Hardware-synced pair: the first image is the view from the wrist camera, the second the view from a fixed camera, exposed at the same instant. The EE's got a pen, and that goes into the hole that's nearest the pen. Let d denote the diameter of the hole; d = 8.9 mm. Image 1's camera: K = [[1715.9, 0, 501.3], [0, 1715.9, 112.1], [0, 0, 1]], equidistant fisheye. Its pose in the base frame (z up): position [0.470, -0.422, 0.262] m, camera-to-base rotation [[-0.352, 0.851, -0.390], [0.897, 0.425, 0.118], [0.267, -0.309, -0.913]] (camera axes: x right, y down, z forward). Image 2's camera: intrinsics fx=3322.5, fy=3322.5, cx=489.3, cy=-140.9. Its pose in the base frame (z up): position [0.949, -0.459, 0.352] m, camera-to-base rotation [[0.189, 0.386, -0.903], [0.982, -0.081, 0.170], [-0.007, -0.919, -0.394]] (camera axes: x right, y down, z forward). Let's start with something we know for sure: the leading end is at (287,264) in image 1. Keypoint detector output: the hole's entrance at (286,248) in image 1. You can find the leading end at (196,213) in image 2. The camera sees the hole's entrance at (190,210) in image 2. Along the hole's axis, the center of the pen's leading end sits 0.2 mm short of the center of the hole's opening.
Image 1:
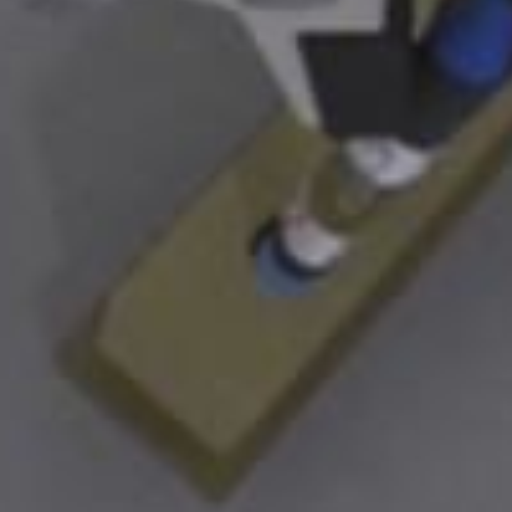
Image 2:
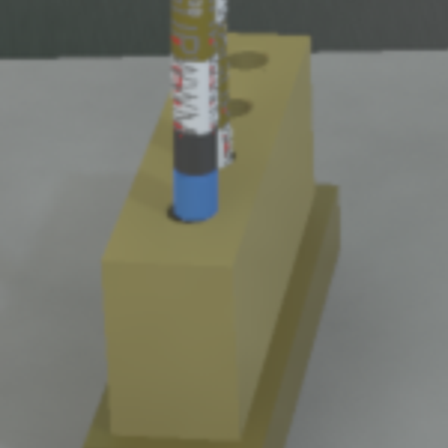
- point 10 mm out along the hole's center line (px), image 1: (298,229)
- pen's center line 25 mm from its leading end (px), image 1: (326,218)
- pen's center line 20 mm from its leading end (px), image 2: (195,117)
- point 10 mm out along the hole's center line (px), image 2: (188,162)
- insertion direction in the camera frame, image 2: [0.01, 0.92, 0.39]
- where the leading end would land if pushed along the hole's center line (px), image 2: (196,214)
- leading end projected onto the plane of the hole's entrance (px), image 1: (287,265)
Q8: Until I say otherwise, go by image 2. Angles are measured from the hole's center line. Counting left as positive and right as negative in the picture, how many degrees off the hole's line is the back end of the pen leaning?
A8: -2°
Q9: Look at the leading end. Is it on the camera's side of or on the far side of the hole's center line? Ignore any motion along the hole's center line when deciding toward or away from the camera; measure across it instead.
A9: camera's side
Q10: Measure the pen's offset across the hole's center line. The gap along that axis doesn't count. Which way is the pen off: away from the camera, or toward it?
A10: toward
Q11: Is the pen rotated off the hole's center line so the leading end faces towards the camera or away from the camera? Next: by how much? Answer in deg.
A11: 0 degrees
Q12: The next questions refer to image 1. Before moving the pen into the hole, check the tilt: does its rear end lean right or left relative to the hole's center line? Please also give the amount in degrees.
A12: 2 degrees right
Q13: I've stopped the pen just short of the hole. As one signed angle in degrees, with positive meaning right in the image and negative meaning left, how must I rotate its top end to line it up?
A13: -2°
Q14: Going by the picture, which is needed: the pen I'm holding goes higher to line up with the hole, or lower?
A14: higher
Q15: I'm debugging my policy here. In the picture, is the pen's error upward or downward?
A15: Downward
